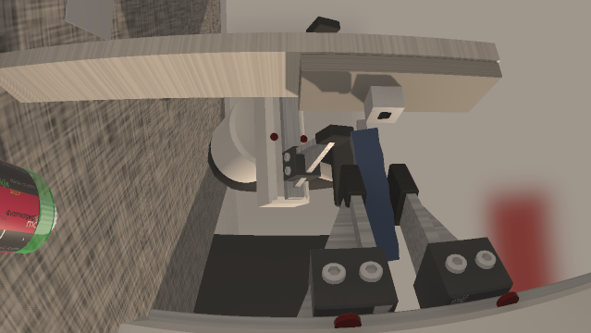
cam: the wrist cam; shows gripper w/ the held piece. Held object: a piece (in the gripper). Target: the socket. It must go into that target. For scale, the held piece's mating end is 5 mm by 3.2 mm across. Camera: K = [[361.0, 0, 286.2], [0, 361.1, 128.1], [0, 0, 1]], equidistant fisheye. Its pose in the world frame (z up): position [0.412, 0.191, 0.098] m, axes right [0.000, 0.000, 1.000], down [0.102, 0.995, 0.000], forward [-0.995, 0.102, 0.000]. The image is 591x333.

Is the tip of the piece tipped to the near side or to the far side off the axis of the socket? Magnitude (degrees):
near side, 1.6°
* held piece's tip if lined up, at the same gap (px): (384, 116)

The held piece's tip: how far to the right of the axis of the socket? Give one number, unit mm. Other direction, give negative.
-8.4
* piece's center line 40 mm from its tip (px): (380, 237)

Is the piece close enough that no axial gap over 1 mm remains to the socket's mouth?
yes
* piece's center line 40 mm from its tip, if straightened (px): (368, 238)
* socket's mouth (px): (384, 115)
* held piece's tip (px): (360, 122)

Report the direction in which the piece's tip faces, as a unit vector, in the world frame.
[-0.47, -0.87, -0.10]

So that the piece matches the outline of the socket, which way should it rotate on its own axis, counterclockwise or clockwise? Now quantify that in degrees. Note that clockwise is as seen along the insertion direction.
Can't tell exactly from this view: probably between 16.0° clockwise and 18.0° counterclockwise. A closer look or another angle would help.
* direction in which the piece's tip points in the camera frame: [-0.10, -0.92, 0.38]

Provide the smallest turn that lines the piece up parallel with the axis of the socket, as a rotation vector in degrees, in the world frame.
[-5, 3, 0]

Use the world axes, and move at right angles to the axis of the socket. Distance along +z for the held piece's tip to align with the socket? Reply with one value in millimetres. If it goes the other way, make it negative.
+7.5
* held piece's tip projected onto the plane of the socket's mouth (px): (360, 121)
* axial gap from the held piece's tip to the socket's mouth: 0.3 mm
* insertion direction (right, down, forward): [0.00, -0.92, 0.39]

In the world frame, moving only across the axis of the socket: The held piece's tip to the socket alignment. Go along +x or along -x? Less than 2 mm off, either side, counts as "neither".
+x

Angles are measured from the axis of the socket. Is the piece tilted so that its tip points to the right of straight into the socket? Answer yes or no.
no

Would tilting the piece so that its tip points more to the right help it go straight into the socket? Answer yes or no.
yes

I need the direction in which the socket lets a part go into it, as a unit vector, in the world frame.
[-0.48, -0.88, 0.00]
